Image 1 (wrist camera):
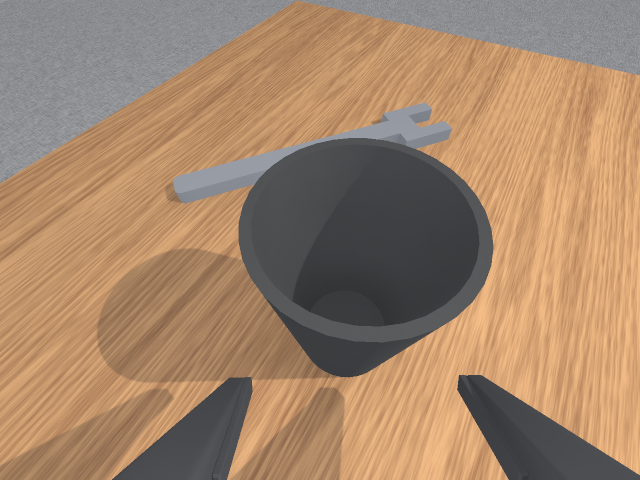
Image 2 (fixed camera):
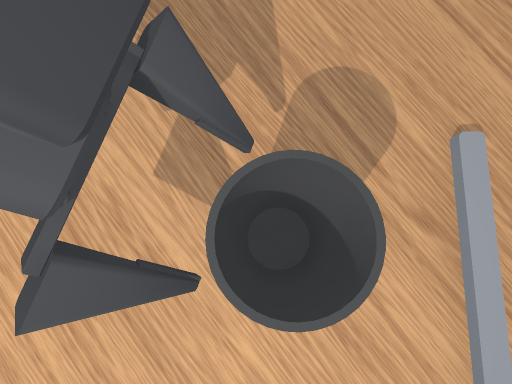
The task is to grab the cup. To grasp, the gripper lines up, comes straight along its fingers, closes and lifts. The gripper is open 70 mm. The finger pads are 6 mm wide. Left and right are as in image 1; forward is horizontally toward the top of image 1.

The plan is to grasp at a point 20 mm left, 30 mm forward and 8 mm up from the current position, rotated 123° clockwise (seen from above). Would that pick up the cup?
No.
